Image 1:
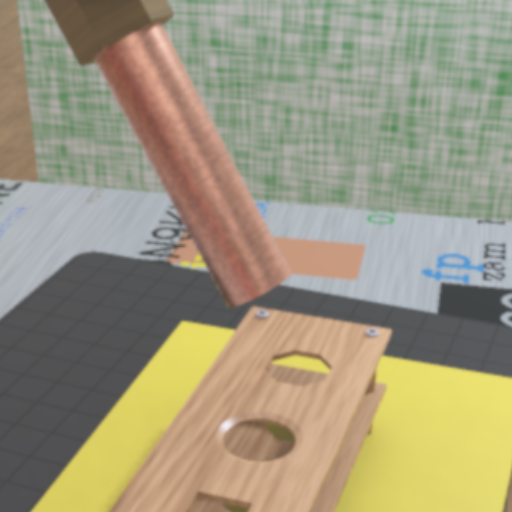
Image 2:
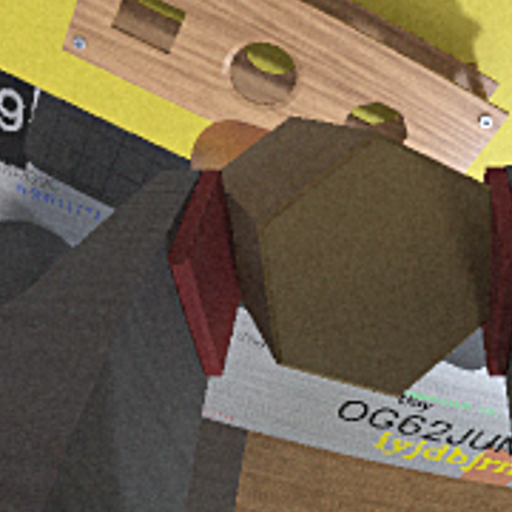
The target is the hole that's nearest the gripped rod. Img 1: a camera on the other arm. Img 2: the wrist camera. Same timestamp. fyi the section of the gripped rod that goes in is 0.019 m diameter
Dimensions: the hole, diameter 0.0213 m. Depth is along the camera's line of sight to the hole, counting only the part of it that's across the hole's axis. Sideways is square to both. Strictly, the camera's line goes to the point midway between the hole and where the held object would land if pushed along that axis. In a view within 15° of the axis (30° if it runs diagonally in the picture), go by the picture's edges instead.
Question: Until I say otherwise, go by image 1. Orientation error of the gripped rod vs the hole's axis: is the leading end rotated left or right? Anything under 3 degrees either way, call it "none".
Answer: Right
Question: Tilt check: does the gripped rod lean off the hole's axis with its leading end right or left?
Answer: Right
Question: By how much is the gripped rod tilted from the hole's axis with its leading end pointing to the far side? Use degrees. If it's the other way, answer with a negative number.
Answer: -19.0
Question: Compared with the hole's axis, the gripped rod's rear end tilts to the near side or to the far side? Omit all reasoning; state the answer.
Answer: Far side
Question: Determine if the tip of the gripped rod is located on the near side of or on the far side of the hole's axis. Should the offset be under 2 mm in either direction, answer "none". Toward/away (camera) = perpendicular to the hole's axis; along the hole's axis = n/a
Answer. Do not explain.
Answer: none
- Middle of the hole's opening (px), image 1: [259, 436]
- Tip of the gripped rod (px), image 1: [259, 289]
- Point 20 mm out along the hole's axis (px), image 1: [259, 378]
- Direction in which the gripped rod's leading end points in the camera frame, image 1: [0.47, 0.85, 0.23]
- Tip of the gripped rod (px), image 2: [229, 158]
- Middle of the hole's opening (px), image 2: [262, 75]
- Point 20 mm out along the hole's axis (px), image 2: [249, 105]
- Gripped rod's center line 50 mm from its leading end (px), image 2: [270, 189]
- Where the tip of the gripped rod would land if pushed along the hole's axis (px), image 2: [262, 74]
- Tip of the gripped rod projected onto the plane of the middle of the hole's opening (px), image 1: [258, 436]
